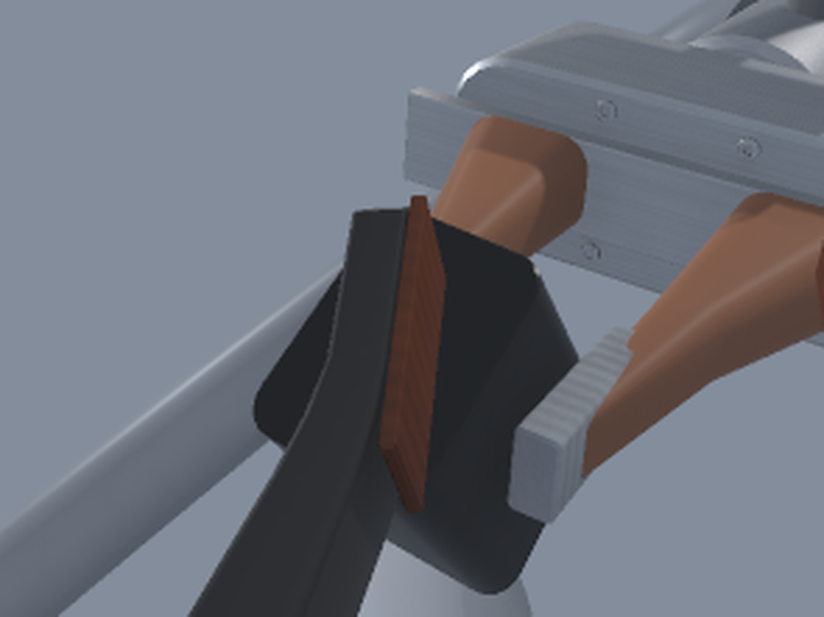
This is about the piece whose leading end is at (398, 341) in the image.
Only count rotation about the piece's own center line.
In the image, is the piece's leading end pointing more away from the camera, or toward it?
toward
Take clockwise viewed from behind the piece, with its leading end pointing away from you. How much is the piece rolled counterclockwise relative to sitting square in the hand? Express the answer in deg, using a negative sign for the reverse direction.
4
